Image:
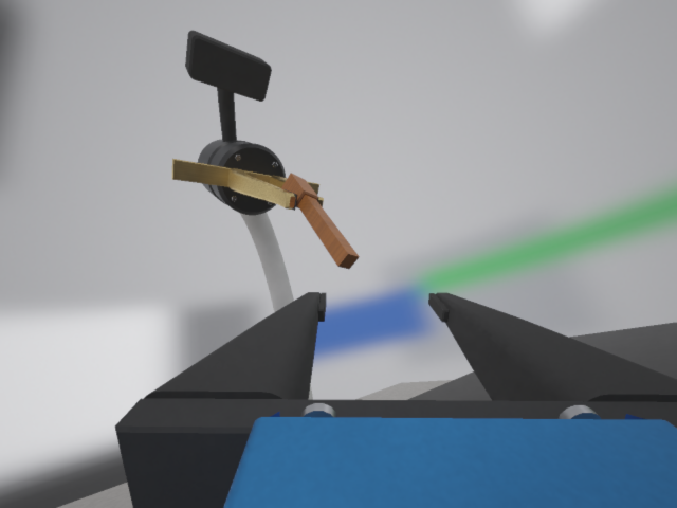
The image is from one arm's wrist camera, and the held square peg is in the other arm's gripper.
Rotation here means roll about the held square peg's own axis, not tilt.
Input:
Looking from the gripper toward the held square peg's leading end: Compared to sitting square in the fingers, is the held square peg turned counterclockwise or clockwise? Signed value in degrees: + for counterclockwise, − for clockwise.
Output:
14
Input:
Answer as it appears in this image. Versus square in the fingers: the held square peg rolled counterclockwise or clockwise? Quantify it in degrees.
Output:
clockwise, 14°
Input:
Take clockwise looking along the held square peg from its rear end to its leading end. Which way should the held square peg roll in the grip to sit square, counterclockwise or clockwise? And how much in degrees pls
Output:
clockwise, 14°
